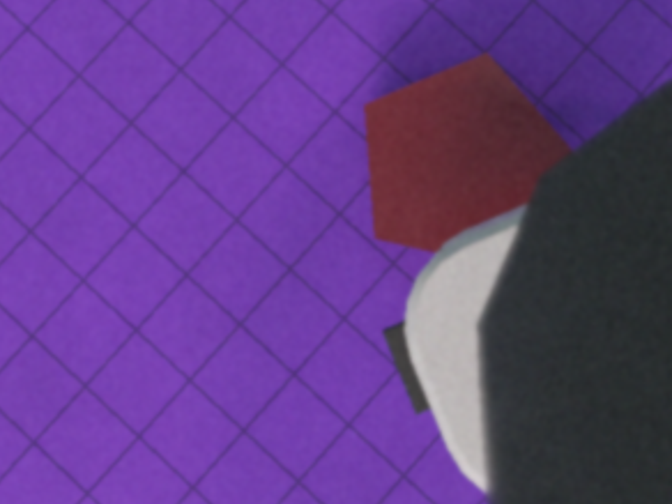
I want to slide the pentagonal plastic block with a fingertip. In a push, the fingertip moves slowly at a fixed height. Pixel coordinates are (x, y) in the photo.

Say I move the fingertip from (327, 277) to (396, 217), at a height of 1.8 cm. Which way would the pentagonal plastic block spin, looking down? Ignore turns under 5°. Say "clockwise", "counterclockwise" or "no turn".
no turn
